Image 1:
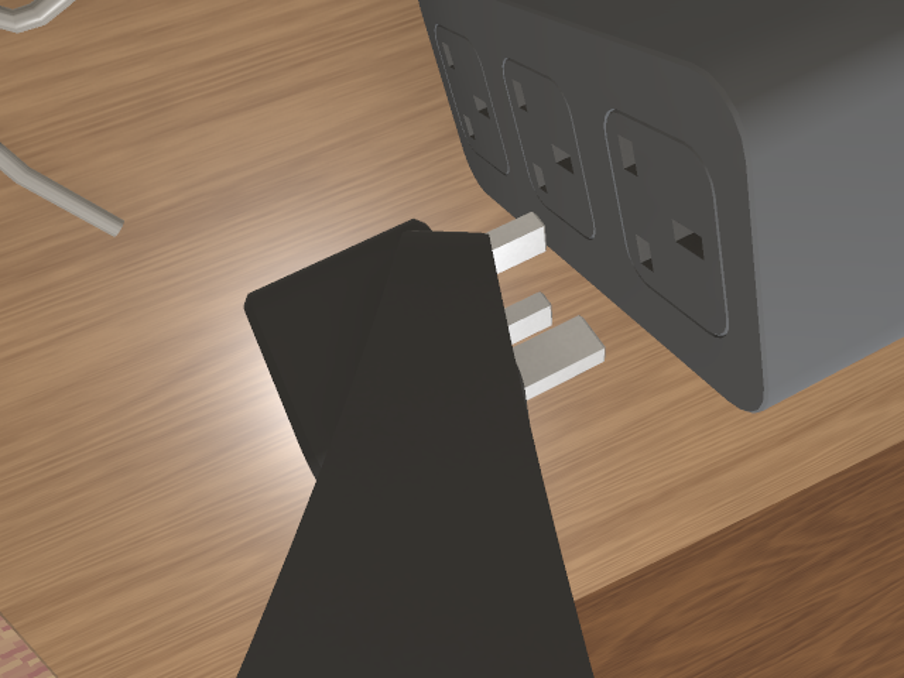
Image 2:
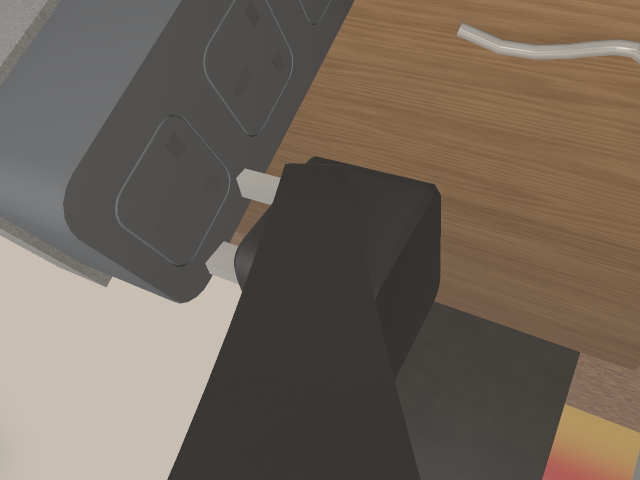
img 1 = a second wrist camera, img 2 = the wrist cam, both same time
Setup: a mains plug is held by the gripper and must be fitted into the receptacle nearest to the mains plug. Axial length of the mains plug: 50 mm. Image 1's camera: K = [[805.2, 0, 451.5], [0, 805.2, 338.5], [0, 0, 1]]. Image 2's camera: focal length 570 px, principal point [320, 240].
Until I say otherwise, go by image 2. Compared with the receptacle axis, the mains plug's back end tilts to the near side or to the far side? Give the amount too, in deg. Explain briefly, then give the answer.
Tip at [232, 236]
50 mm back along its center line: [410, 295]
If it were straight, that would be at [410, 295]
The difference has a component of 0.0 px to the far side
At about 1.18 px/mm, that's 0.0 / 1.18 = 0.0 mm
Its back end leans asin(0.0 / 50) = 0° that way
Answer: 0°
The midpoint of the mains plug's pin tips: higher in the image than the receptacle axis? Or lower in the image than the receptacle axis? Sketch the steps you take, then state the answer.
Tip at [232, 236], receptacle at [179, 194]
Gap along the axis ≈ 24.1 mm
Pushed straight in, it lands at [162, 214]
Its miss has a component of 23.2 px toward the bottom of the picture
Scale that way ≈ 3.54 px/mm
Offset = 23.2 / 3.54 = 6.6 mm
Answer: Lower
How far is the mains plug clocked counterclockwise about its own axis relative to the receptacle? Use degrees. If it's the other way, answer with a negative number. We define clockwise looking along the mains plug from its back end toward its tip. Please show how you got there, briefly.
Across its tip, its midline runs from [206, 268] to [255, 208]
Matched to the receptacle, that would run from [211, 275] to [251, 199]
So it's rolled about 19° clockwise
Answer: -19
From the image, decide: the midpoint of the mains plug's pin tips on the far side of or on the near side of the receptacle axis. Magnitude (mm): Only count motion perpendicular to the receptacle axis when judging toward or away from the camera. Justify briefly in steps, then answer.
Image 2: tip at [232, 236], receptacle at [179, 194]
Image 1: tip at [571, 306], receptacle at [664, 224]
Let g be the gap along the axis, d the offset away from image 2's camera, and s the offset downward in image 2
s ≈ 6.6 mm
In image 2 it looks 15.8 mm out along the axis: 0.77 g + 0.64 d - 0.02 s = 15.8
In image 1 it looks 6.1 mm across the axis (down is positive): -0.95 d + 0.31 s = 6.1
Solving: g = 24.2 mm, d = -4.3 mm
Answer: 4.3 mm to the near side
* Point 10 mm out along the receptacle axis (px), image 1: [617, 246]
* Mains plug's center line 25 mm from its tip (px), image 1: [443, 368]
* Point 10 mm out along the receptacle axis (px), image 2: [206, 203]
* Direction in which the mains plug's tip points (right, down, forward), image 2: [-0.86, -0.27, 0.43]
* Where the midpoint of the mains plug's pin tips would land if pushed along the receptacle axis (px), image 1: [689, 249]
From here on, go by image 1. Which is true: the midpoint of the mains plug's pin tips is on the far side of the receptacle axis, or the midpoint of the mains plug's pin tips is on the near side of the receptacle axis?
Near side
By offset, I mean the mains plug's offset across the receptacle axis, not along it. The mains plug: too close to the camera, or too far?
Too close
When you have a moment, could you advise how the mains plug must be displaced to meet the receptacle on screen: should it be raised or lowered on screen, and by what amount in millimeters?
Raised, 6.2 mm
